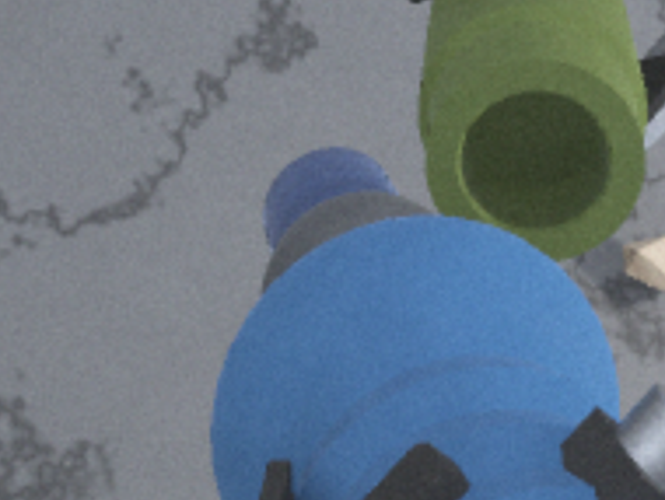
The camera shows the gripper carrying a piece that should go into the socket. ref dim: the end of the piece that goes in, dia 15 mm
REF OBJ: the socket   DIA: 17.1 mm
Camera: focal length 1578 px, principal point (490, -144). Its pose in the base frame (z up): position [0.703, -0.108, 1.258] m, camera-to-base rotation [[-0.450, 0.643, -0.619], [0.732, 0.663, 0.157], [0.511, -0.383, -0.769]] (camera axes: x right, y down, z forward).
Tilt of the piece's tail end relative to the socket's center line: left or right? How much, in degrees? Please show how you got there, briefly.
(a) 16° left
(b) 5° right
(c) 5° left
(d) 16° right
Leading end at (328, 207)
50 mm back along its center line: (438, 464)
If it were straight, that would be at (263, 483)
The difference has a component of 171.3 px right
At about 12.16 px/mm, that's 171.3 / 12.16 = 14.1 mm
Its tail end leans asin(14.1 / 50) = 16° that way, so its leading end points left
Answer: d

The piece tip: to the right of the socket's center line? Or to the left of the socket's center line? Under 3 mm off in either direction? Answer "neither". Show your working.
Leading end at (328, 207), socket at (535, 163)
Gap along the axis ≈ 4.7 mm
Pushed straight in, it lands at (332, 188)
Its miss has a component of 199.2 px left
Scale that way ≈ 8.69 px/mm
Offset = 199.2 / 8.69 = 22.9 mm
Answer: Left

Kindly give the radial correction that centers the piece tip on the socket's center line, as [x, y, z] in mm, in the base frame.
[-12.0, 14.9, 13.8]

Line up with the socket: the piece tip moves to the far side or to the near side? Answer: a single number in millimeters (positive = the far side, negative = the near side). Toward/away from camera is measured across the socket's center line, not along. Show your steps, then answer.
Leading end at (328, 207), socket at (535, 163)
Gap along the axis ≈ 4.7 mm
Pushed straight in, it lands at (332, 188)
Its miss has a component of 43.7 px to the far side
Scale that way ≈ 8.02 px/mm
Offset = 43.7 / 8.02 = 5.4 mm
Answer: -5.4

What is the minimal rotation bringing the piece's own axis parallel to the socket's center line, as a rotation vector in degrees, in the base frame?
[8, 12, -9]

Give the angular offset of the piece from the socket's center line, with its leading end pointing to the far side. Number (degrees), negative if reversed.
+2

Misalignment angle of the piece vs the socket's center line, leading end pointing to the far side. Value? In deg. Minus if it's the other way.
+2

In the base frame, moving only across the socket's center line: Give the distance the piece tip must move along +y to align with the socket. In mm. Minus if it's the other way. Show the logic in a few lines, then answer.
Move right ≈ 22.9 mm, along [-0.40, 0.79, 0.46]
Move to the far side ≈ -5.4 mm, along [0.52, 0.61, -0.60]
y: 22.9 × 0.79 + -5.4 × 0.61 = 14.8 mm
Answer: +14.8
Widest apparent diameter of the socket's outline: 148 px
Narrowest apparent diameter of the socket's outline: 136 px
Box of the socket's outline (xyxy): [461, 94, 608, 230]
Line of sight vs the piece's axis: 27°
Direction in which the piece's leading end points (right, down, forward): [-0.28, -0.22, 0.94]
